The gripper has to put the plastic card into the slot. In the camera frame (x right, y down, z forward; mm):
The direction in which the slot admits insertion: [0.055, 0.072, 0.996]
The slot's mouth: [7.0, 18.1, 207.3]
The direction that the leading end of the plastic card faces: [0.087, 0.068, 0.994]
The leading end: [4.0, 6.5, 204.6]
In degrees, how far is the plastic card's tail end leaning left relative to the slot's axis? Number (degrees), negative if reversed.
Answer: 2
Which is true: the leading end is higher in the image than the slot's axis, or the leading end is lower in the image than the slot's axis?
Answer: higher
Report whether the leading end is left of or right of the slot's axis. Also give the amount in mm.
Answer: left, 2.9 mm
